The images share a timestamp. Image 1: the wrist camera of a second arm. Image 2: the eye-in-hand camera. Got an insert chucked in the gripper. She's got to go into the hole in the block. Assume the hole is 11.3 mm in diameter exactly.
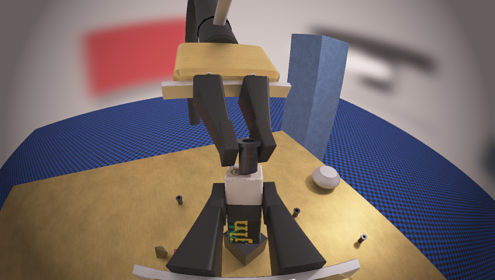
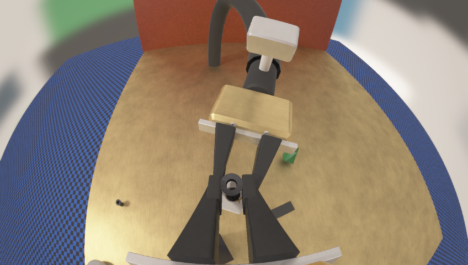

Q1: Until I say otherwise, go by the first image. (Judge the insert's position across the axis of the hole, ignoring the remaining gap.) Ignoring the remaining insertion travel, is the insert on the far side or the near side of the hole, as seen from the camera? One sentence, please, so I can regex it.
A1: It is on the near side.
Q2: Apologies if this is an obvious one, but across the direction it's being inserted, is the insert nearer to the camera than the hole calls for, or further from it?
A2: nearer
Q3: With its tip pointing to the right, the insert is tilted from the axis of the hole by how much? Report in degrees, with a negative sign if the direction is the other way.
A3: 0.0
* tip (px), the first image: (248, 170)
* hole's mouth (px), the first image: (243, 171)
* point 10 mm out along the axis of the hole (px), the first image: (243, 155)
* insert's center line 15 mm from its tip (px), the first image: (248, 145)
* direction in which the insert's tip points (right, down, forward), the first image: [0.00, 0.97, 0.23]
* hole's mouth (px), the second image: (233, 194)
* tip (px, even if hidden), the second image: (231, 186)
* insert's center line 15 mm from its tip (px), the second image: (231, 184)
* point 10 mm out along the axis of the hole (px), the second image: (233, 194)
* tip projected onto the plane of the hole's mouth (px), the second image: (231, 186)
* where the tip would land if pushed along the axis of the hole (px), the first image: (248, 174)
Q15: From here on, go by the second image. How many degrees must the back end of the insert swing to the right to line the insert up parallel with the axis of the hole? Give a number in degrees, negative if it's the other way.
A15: 0.0
